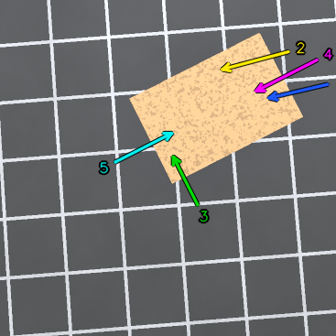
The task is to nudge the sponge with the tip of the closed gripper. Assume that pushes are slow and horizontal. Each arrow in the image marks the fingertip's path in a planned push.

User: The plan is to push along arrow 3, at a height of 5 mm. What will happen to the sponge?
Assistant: It slides, and turns clockwise by about 20° (seen from above).

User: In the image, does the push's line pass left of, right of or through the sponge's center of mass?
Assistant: Left of it

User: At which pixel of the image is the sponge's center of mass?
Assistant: (215, 109)

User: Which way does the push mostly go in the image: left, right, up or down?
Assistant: up

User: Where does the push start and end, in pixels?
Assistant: From (197, 204) to (173, 156)
